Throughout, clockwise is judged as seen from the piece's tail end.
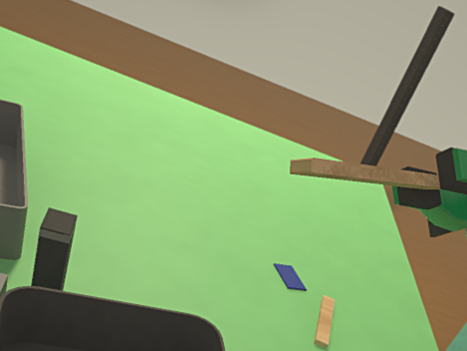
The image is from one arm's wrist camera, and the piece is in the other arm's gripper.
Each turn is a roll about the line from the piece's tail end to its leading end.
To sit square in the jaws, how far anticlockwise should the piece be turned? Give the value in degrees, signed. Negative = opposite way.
-18
